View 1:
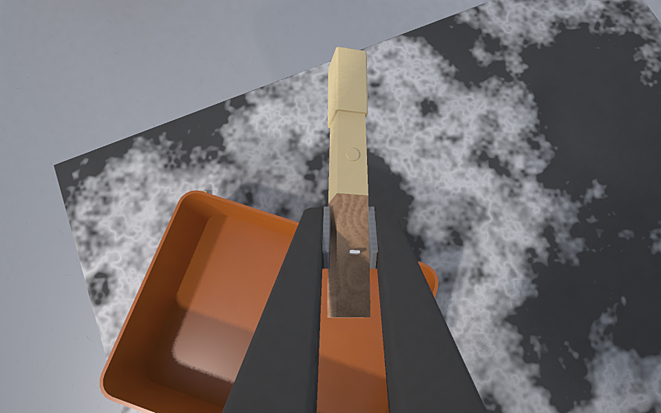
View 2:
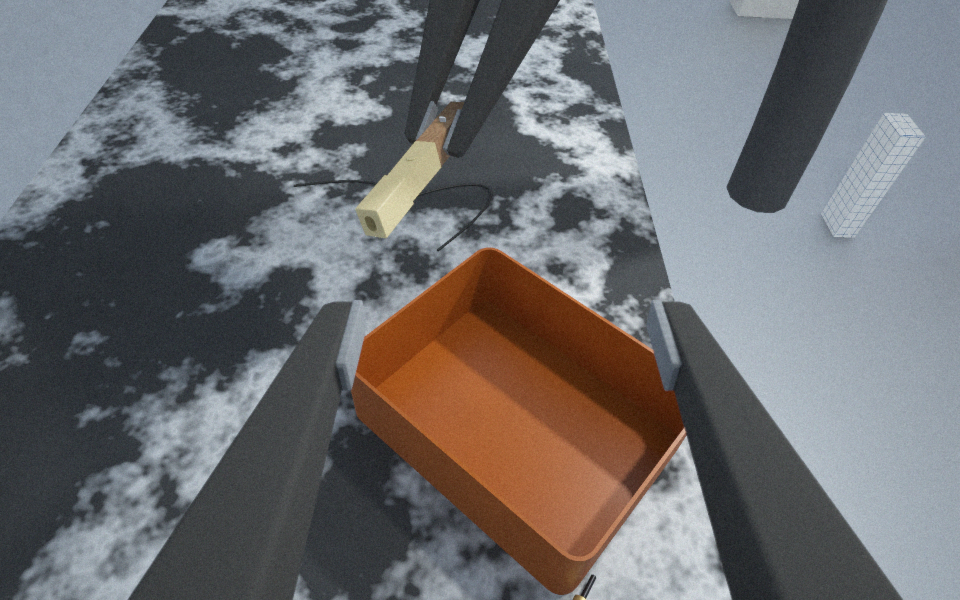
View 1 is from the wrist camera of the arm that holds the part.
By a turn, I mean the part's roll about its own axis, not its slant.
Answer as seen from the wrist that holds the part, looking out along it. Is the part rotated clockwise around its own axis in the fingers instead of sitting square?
Yes

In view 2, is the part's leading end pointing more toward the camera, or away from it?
Toward
